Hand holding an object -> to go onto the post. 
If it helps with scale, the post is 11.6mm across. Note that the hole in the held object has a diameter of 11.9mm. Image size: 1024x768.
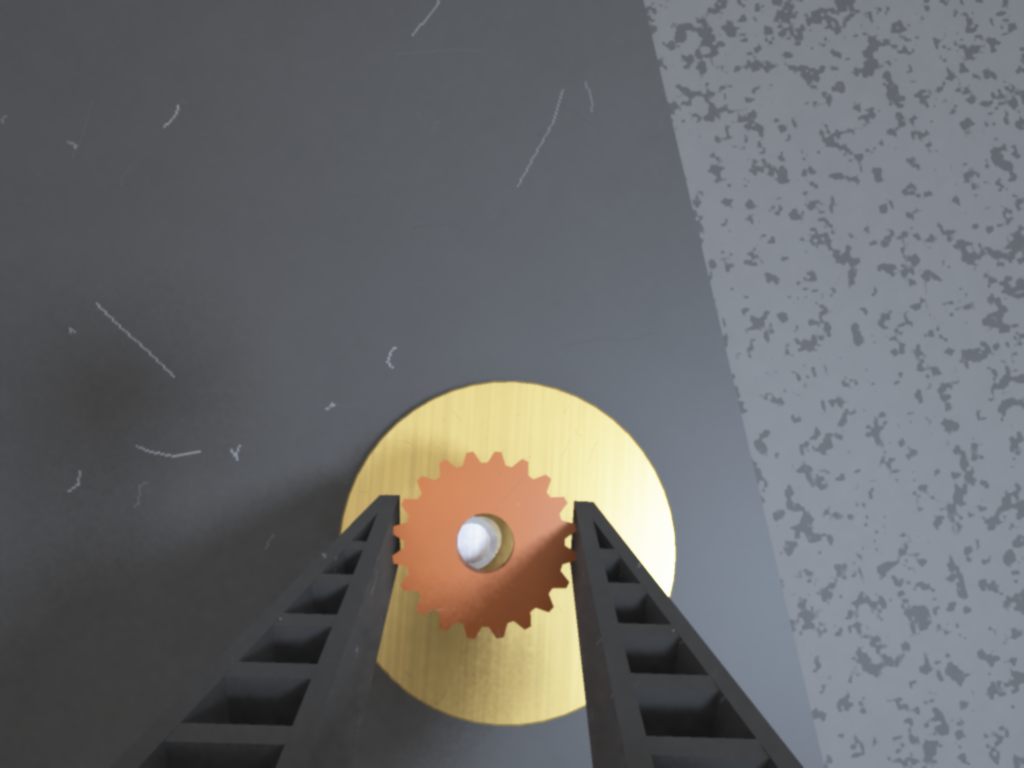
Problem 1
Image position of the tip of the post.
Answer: (471, 543)

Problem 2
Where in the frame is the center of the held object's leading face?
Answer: (485, 541)

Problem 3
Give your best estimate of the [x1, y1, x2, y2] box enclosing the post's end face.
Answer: [451, 523, 490, 563]

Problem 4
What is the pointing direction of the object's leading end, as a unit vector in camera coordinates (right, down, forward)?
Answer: [-0.02, 0.16, 0.99]

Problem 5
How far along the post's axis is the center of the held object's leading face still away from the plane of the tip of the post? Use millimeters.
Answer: Can't tell exactly from nearly end-on: probably 0 to 15 mm. A side view would help.

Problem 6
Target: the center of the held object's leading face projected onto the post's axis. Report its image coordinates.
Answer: (469, 544)

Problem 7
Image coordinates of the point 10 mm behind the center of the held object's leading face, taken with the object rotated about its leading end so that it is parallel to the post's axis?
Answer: (483, 543)

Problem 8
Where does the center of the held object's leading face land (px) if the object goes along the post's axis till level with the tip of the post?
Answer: (486, 540)

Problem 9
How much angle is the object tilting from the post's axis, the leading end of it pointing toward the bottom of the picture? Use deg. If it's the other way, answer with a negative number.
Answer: 0

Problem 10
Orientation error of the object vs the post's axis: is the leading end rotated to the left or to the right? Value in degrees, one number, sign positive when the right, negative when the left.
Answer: -2

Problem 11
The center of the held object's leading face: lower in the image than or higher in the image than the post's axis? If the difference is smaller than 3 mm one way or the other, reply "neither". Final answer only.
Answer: neither
